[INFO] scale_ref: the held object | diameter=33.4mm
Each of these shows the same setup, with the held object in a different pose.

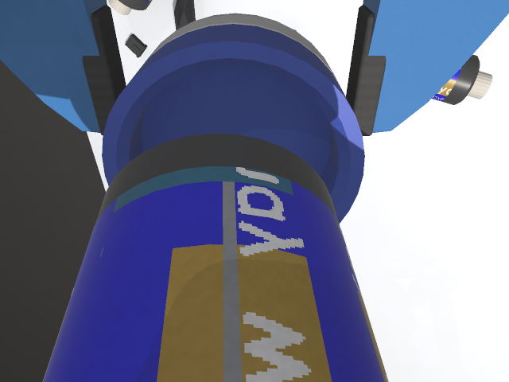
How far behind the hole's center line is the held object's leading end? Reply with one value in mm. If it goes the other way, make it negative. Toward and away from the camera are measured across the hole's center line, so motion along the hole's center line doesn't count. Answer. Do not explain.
-3.4
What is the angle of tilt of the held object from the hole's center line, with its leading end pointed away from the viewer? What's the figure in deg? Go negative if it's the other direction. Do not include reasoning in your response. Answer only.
-7
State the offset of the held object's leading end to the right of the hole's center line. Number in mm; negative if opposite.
-1.6
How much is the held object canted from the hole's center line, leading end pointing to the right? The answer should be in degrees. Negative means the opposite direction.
-4
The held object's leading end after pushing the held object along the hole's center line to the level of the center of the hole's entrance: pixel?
(227, 159)

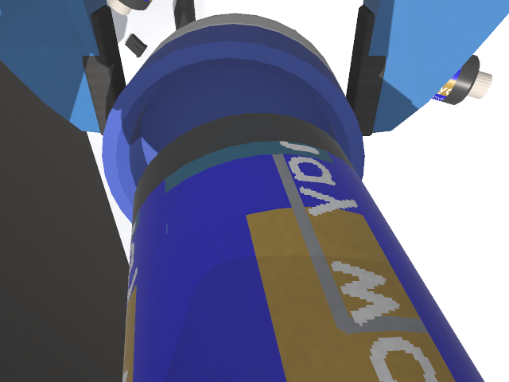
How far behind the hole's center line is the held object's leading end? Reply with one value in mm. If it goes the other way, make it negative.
-4.8
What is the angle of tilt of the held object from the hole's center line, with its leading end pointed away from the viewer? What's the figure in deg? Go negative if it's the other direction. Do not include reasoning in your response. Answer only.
-6
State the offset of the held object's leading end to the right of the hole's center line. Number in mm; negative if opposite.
2.1
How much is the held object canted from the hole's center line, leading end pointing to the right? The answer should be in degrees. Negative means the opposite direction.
-11
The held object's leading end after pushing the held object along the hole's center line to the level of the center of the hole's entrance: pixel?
(246, 154)

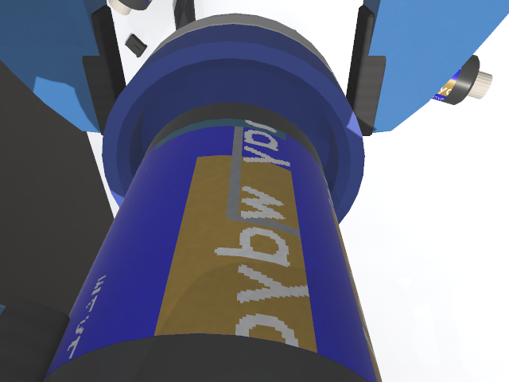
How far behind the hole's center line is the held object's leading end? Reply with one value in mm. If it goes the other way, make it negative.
0.0
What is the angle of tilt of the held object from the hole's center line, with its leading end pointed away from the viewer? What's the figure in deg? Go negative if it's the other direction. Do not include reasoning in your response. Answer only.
0
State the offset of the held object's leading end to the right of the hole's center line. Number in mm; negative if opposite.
0.0
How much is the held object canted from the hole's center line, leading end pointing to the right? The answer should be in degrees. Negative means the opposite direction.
0
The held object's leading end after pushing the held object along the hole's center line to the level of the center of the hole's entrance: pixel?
(234, 175)

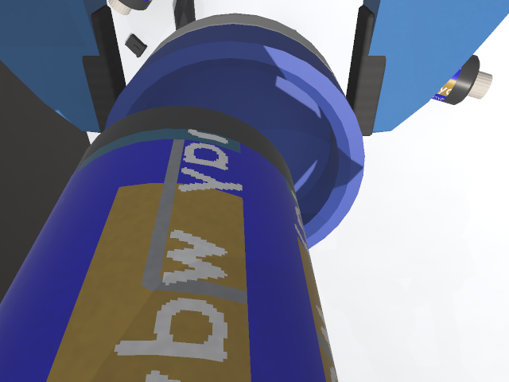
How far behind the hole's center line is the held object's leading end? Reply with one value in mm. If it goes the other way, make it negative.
-2.9
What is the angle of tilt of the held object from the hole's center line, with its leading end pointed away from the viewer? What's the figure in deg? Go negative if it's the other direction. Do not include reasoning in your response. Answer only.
-2
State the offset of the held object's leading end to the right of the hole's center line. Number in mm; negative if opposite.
-7.1
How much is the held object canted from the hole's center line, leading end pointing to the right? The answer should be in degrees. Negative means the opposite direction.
-3
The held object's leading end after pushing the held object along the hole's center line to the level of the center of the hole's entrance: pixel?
(198, 157)

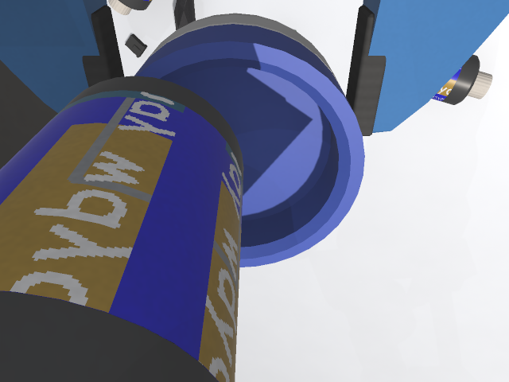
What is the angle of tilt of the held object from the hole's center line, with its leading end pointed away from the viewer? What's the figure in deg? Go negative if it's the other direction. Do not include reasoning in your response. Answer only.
0
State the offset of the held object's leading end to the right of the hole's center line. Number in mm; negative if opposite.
-15.3
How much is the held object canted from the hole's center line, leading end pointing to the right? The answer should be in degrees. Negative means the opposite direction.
0
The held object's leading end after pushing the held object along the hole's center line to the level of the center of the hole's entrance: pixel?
(155, 157)

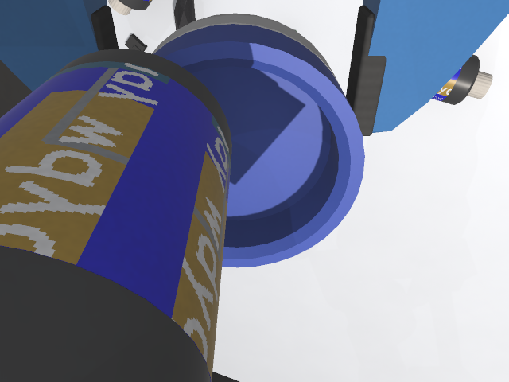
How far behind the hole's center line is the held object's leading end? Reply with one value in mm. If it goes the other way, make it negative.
-2.2
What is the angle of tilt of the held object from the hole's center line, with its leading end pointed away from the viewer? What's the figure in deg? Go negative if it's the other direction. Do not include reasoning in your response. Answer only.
-1
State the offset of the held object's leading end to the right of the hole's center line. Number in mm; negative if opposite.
-18.4
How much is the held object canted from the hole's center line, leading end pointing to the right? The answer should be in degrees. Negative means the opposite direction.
0
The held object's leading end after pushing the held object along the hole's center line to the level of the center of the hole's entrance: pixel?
(141, 138)

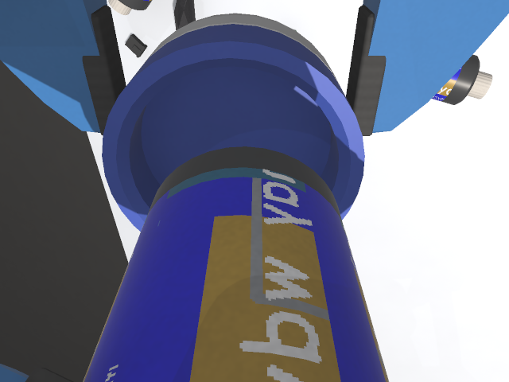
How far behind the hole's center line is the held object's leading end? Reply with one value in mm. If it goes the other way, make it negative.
4.3
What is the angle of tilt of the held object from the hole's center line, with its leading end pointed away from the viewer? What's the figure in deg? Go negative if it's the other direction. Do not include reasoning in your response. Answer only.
1
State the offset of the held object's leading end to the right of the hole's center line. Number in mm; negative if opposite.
2.6
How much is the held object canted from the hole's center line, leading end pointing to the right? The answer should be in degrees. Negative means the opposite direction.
0
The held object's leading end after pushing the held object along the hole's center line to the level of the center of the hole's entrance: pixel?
(246, 194)

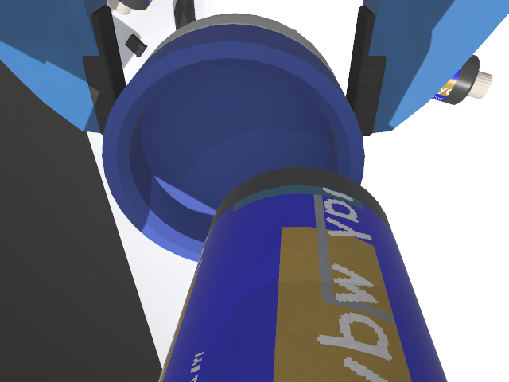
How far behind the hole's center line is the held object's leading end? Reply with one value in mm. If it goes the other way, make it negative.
9.9
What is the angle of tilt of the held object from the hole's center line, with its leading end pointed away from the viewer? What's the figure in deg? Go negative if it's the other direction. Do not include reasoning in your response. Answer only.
5
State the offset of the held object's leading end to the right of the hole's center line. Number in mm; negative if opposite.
11.8
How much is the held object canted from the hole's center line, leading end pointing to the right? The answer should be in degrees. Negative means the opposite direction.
5
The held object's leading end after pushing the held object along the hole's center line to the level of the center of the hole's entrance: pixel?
(294, 213)
